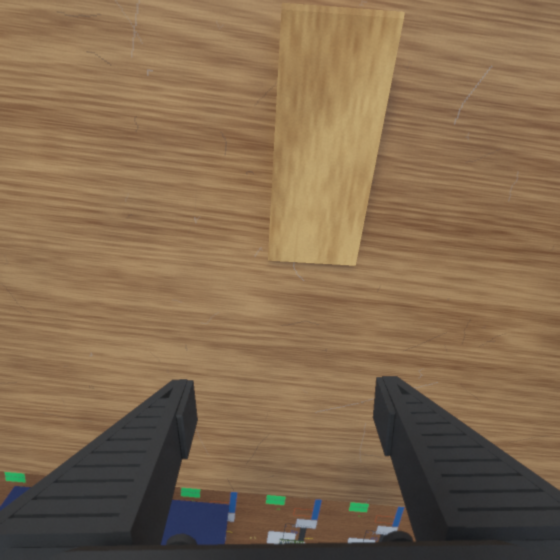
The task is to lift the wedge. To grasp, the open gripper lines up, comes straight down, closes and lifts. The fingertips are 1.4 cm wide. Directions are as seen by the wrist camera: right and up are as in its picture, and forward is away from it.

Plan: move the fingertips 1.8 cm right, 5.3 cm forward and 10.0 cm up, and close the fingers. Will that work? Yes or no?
Yes
